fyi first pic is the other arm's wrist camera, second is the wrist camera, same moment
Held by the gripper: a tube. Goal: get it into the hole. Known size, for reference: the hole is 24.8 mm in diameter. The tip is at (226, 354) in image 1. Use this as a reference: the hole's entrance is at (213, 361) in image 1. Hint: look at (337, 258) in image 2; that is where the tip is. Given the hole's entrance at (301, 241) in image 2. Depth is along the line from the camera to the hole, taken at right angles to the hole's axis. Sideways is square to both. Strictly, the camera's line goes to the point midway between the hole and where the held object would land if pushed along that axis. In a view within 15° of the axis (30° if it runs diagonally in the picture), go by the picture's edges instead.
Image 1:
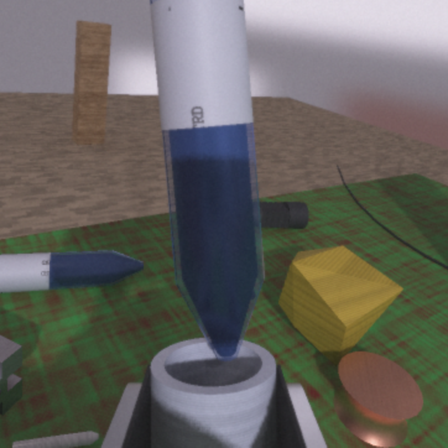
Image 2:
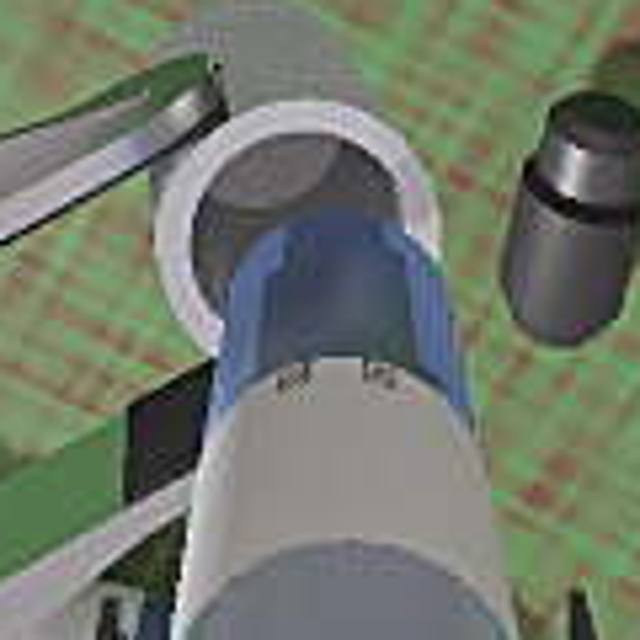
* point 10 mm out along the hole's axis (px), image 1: (212, 321)
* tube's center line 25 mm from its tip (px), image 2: (338, 341)
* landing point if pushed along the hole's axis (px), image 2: (336, 256)
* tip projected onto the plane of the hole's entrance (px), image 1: (226, 356)
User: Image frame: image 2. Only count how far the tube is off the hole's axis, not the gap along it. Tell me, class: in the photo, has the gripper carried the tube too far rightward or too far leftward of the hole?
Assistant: It has carried it too far rightward.
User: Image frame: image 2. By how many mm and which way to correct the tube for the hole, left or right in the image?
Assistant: 3.0 mm left
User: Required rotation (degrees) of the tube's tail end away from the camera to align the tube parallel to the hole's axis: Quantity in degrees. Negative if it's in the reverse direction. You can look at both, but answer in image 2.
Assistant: 3
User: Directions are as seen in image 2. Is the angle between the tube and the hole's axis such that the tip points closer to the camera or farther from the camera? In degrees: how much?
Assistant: 3° farther
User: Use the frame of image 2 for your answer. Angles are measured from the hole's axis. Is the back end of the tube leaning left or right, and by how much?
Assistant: Left, 7°
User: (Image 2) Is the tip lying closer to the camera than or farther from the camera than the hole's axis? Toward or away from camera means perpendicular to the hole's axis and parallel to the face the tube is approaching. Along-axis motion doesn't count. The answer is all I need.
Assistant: farther
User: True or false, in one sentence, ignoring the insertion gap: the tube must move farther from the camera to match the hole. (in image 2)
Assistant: False, it must not move farther from the camera.
